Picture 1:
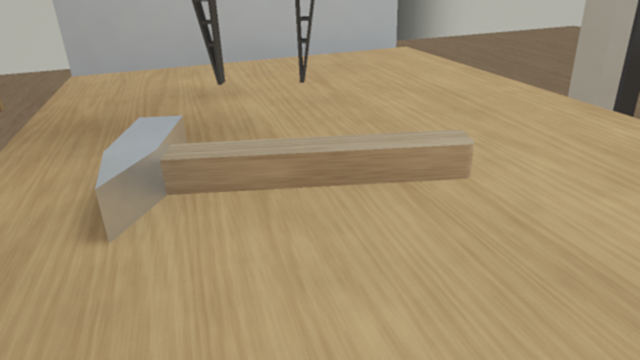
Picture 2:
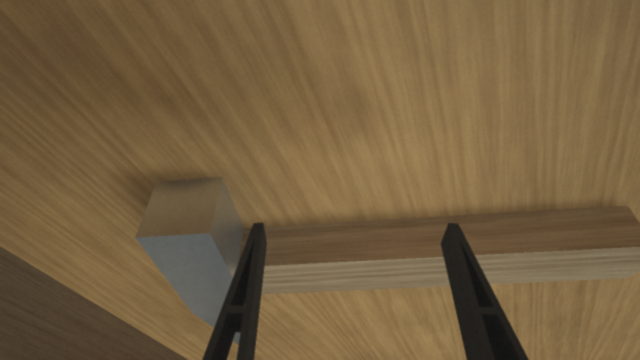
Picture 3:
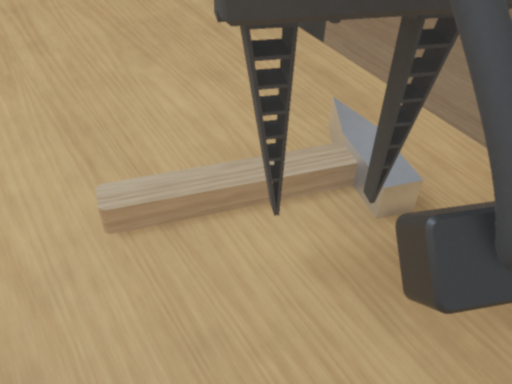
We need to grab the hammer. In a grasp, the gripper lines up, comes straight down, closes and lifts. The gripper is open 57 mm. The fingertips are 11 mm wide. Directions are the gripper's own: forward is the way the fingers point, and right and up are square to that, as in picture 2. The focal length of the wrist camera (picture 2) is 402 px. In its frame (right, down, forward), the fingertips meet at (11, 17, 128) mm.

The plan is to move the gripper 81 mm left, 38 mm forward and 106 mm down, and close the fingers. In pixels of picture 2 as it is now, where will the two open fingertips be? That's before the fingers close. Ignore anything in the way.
(150, 286) and (249, 287)

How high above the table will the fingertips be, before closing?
9 mm

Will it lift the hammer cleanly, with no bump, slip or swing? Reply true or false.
false

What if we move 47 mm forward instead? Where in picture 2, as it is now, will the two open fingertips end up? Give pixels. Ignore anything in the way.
(277, 137) and (420, 137)

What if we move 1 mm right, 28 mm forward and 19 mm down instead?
(278, 204) and (421, 204)

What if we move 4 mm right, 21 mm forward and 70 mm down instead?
(293, 282) and (412, 282)

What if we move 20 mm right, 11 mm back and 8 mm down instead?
(328, 277) and (511, 278)

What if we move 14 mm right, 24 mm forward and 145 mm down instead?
(315, 339) and (407, 340)

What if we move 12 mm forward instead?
(268, 203) and (436, 204)
